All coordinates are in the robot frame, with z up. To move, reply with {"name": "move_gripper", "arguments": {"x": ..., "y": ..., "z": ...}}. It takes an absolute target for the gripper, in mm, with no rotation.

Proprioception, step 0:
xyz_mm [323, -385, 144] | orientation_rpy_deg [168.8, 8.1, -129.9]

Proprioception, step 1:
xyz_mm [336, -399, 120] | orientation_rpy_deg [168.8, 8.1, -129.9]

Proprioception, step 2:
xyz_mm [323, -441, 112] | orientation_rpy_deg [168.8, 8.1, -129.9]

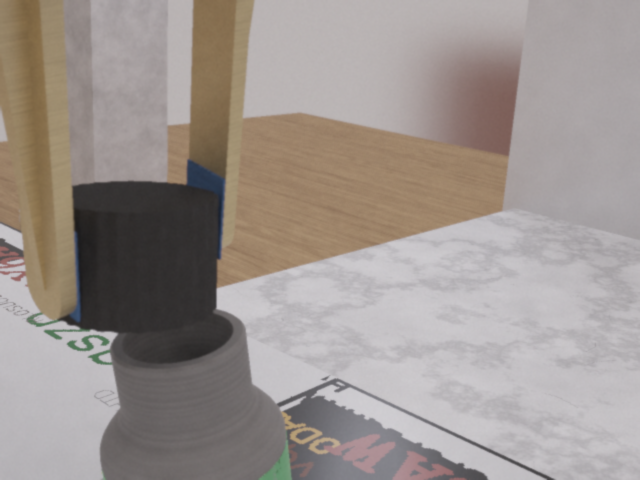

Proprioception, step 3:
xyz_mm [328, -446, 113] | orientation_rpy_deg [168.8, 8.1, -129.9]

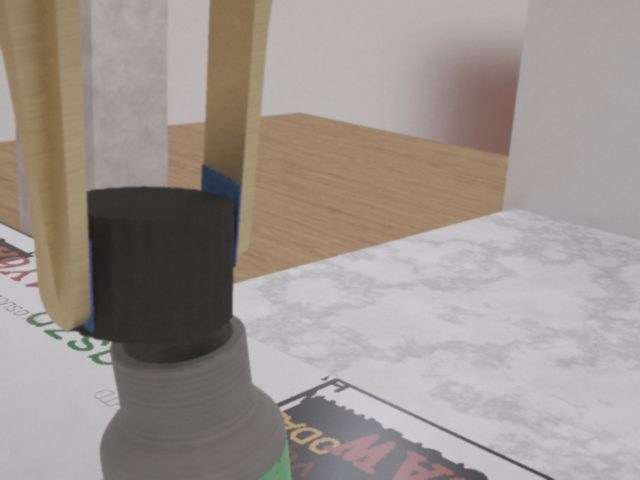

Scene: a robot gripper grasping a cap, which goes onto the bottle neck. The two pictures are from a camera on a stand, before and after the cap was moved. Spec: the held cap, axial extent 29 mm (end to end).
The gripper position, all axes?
[328, -446, 113]

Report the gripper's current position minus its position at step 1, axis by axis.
[-8, -47, -7]

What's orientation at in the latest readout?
[168.8, 8.1, -129.9]
